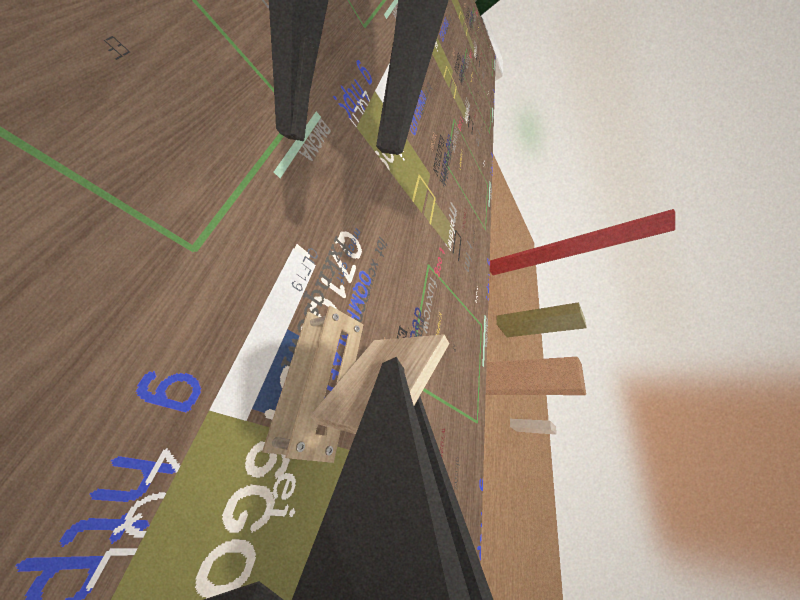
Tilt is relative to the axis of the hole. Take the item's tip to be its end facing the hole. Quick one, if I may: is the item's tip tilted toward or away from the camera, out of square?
Away
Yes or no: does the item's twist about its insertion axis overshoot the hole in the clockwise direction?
Yes
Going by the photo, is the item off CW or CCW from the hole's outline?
It's off 29° CW.
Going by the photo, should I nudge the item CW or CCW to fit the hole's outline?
Nudge it 29° CCW.
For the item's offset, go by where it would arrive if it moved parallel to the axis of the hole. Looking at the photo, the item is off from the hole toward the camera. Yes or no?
No
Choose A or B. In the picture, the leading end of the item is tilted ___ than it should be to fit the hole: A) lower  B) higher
B
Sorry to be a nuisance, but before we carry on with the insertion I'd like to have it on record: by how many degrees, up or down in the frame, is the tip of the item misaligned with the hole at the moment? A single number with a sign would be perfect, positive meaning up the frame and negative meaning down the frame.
+3°
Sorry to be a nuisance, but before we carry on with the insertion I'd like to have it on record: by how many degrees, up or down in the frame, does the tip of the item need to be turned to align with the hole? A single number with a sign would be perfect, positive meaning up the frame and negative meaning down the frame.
-3°
